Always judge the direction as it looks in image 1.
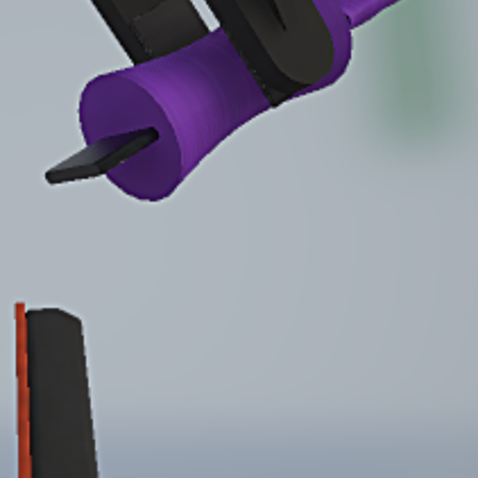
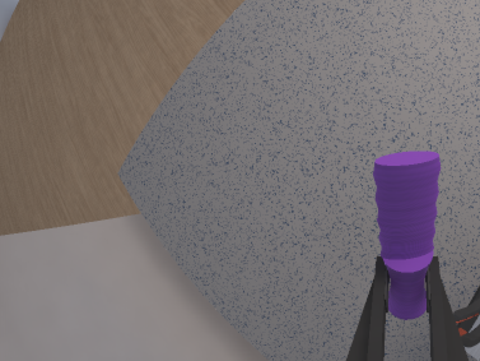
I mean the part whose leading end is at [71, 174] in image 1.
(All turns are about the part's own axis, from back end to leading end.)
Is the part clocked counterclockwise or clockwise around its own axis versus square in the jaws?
clockwise
